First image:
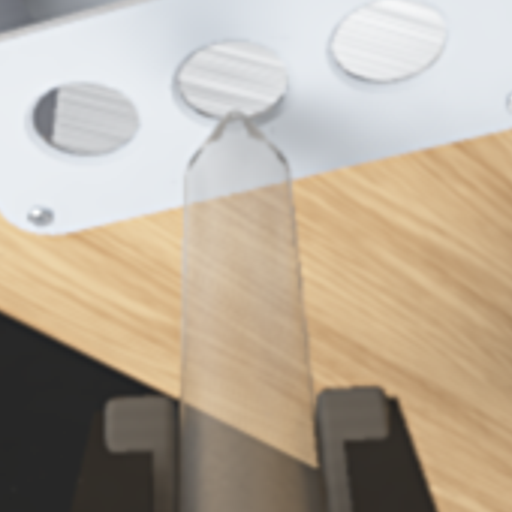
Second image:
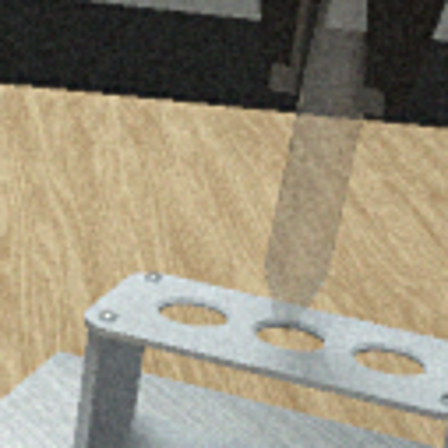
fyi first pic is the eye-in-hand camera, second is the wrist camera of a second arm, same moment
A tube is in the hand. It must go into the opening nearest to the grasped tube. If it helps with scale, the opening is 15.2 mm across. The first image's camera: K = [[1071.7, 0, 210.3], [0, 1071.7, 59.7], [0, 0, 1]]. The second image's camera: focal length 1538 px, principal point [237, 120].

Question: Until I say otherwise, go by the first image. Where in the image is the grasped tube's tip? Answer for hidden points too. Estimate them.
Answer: [235, 119]

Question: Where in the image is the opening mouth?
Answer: [233, 87]

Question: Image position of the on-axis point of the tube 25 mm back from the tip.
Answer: [240, 249]

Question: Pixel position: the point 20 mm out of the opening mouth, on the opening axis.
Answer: [240, 201]

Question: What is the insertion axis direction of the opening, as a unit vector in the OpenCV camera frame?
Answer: [-0.03, -0.68, 0.73]

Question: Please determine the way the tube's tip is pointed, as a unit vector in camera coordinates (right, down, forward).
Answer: [-0.01, -0.57, 0.82]

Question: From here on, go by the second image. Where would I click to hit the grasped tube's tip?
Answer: [283, 326]

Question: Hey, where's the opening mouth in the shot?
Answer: [290, 334]

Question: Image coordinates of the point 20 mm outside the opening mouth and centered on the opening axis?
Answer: [304, 245]

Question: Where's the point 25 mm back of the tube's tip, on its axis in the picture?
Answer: [308, 212]

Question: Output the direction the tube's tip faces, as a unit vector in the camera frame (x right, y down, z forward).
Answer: [-0.21, 0.97, 0.10]

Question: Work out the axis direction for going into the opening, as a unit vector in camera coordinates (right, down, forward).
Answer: [-0.14, 0.96, 0.23]

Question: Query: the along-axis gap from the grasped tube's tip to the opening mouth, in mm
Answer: 3

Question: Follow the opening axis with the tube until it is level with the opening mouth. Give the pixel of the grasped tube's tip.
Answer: [281, 338]

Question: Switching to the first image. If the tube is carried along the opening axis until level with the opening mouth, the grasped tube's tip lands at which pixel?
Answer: [234, 106]

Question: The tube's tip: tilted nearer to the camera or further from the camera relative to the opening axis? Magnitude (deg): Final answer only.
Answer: 8.4 degrees further

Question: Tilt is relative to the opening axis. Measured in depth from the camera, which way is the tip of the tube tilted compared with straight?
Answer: Away from the camera

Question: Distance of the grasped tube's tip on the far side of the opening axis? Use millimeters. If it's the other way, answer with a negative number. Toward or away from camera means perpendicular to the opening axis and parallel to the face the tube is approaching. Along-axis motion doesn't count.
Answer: 4

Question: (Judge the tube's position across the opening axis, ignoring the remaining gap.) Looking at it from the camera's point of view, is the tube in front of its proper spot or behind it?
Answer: behind

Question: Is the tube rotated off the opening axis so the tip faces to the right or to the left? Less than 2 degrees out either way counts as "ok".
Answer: ok

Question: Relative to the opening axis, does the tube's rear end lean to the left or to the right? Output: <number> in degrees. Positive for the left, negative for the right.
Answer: 0.6
